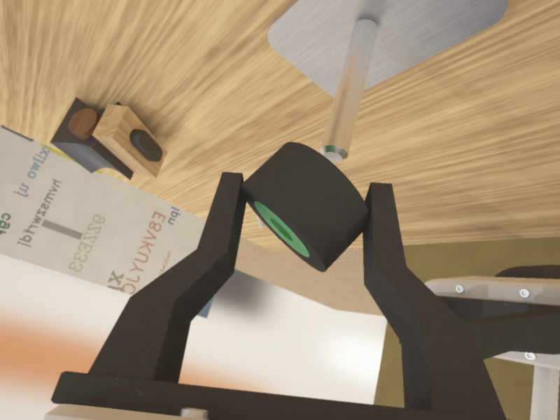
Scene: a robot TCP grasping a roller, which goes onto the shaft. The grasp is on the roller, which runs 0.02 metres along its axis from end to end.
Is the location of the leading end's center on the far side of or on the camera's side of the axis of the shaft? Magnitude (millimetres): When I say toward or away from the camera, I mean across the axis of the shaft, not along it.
Camera's side, 3.1 mm
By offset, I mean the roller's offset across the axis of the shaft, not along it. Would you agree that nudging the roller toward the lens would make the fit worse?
Yes
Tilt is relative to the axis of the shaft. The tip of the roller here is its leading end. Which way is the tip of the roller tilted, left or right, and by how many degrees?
Right, 29 degrees
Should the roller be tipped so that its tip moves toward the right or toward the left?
Its tip should move toward the left.
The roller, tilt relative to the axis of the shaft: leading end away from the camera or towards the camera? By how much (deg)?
Towards, 4 degrees
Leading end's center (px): (325, 185)
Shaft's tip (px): (332, 157)
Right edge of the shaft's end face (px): (342, 159)
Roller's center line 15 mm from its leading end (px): (292, 218)
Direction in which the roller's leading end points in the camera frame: [0.70, -0.69, 0.19]
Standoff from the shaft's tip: 12.1 mm
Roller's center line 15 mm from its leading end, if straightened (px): (314, 229)
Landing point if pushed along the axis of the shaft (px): (334, 152)
